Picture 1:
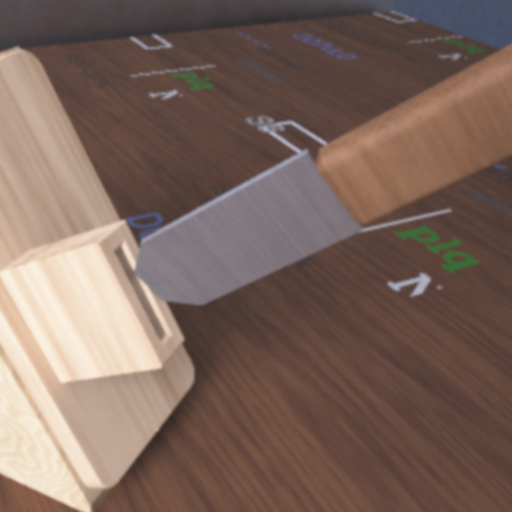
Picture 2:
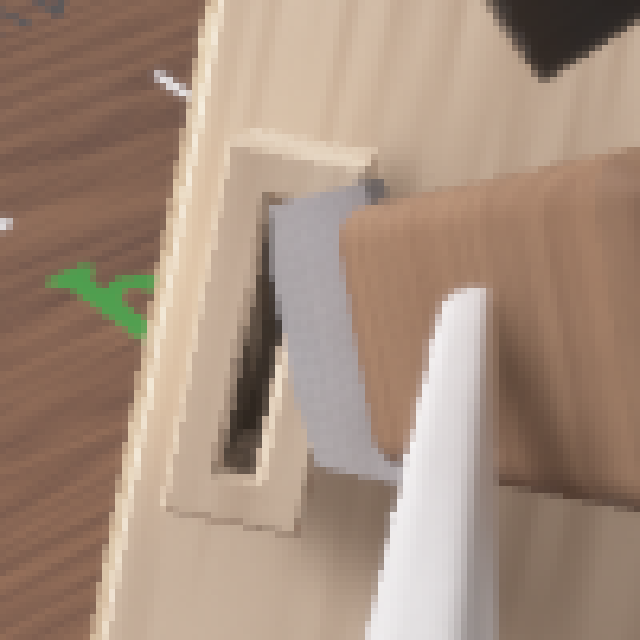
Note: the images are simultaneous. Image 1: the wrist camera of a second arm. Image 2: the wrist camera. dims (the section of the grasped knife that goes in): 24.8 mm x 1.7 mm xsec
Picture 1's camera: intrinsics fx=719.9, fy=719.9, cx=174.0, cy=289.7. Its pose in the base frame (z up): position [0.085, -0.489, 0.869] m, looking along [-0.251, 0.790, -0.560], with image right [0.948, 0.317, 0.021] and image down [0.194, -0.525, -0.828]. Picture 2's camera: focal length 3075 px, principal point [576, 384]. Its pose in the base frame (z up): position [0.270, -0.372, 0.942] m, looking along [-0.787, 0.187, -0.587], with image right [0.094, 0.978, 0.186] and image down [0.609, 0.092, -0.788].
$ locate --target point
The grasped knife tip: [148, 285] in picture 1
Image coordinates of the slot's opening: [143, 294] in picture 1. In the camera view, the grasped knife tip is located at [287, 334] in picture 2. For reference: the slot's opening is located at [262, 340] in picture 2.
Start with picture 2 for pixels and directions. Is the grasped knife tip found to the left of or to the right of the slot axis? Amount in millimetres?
2.5 mm right
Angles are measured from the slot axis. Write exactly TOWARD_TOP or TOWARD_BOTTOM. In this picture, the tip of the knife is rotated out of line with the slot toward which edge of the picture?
TOWARD_BOTTOM
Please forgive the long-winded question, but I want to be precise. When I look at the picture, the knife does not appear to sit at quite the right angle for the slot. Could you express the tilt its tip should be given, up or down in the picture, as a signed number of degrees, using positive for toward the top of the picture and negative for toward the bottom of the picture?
+6°
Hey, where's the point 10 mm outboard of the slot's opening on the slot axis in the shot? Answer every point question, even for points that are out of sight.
[255, 351]
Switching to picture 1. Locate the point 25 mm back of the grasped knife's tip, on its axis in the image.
[228, 245]
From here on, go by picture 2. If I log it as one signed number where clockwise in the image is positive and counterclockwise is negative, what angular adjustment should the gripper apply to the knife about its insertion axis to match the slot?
21°
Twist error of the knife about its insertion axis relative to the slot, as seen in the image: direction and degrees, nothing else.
counterclockwise 21°
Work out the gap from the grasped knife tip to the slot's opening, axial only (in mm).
0.6
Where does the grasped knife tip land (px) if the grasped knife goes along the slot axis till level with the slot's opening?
[288, 334]
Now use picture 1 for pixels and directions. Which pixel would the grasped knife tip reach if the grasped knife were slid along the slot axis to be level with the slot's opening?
[146, 286]
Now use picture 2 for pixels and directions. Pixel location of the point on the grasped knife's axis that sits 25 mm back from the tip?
[335, 334]
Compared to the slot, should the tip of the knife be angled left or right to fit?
Right.
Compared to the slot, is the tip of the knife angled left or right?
Left.
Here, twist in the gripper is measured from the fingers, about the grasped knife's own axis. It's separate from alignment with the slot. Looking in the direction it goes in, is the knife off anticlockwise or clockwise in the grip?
anticlockwise
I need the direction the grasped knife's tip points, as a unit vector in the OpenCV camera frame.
[-0.26, -0.01, 0.97]
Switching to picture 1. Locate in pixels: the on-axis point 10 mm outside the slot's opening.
[174, 287]
